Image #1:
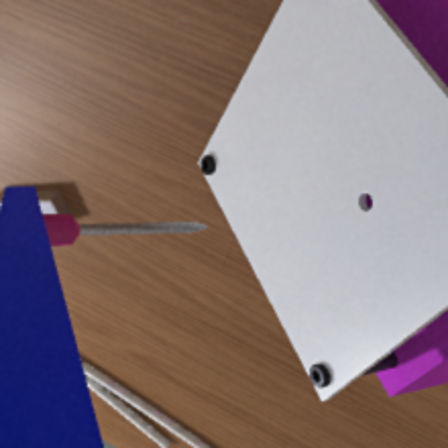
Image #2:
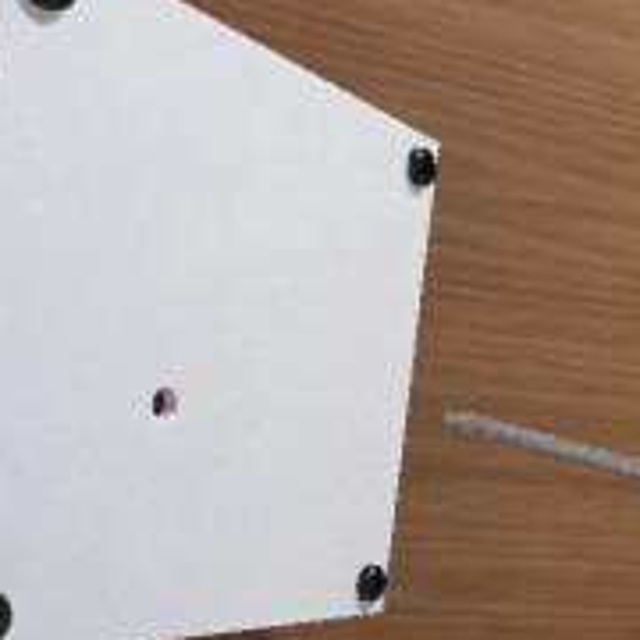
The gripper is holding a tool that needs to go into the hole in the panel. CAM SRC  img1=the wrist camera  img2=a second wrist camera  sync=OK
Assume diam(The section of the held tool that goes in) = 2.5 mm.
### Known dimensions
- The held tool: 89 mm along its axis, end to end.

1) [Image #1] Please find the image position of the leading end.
(207, 226)

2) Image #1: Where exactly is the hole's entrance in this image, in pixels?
(365, 202)

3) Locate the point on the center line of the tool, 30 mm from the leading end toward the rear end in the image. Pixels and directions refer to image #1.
(85, 229)

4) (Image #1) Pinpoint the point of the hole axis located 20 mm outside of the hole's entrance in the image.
(292, 213)

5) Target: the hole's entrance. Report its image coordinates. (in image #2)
(165, 404)

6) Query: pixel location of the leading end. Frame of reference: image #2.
(442, 416)

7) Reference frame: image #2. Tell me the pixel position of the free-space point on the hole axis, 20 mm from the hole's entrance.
(295, 423)

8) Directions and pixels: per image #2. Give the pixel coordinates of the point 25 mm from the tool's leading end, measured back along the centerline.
(627, 467)

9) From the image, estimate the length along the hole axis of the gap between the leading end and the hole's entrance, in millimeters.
39.4 mm

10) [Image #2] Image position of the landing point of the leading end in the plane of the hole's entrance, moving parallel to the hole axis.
(179, 380)

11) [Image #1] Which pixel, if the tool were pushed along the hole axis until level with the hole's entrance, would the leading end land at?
(353, 204)

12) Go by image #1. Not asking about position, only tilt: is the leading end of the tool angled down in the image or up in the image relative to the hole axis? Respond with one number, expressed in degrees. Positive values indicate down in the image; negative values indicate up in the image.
7

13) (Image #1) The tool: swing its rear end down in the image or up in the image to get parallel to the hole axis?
down

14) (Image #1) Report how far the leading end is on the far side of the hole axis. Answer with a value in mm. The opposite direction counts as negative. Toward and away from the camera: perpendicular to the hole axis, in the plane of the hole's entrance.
3.9

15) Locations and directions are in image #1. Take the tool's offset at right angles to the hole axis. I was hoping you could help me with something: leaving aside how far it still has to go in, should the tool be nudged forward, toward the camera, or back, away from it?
forward

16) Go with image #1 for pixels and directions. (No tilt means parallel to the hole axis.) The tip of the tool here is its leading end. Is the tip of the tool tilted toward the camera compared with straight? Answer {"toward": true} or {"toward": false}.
{"toward": false}

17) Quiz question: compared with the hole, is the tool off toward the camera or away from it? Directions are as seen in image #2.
Away from it

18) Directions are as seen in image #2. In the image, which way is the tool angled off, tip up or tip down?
Tip up

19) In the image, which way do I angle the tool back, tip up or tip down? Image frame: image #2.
Tip down
